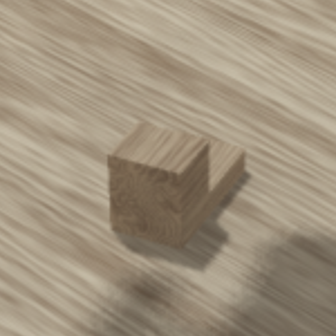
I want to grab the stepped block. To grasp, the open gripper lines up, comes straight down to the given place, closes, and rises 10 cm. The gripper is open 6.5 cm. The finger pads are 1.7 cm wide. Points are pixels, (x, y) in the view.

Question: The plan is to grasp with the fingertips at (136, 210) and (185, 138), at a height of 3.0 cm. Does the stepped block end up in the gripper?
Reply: Yes
